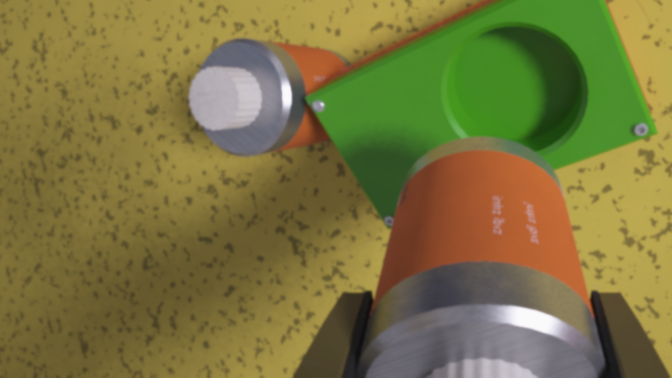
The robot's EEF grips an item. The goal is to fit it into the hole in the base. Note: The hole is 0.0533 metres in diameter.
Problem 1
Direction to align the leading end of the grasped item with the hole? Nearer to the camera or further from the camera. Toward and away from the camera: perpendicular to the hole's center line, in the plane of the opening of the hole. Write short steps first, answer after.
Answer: Leading end at [481, 200], hole at [512, 95]
Gap along the axis ≈ 39.8 mm
Pushed straight in, it lands at [495, 146]
Its miss has a component of 54.1 px further from the camera
Scale that way ≈ 2.3 px/mm
Offset = 54.1 / 2.3 = 23.5 mm
Answer: Nearer
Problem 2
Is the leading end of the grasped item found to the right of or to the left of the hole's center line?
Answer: Left
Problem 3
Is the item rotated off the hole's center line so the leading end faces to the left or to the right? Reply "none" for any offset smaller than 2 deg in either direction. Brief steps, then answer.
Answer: Leading end at [481, 200]
50 mm back along its center line: [481, 350]
If it were straight, that would be at [449, 325]
The difference has a component of 37.7 px to the right
At about 4.5 px/mm, that's 37.7 / 4.5 = 8.4 mm
Its rear end leans asin(8.4 / 50) = 10° that way, so its leading end points to the left
Answer: Left
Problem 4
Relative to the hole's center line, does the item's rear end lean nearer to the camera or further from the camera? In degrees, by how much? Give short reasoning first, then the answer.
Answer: Leading end at [481, 200]
50 mm back along its center line: [481, 350]
If it were straight, that would be at [449, 325]
The difference has a component of 18.5 px further from the camera
At about 3.29 px/mm, that's 18.5 / 3.29 = 5.6 mm
Its rear end leans asin(5.6 / 50) = 6° that way, so its leading end points nearer to the camera
Answer: 6 deg further
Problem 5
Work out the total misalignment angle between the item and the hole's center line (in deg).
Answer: 12
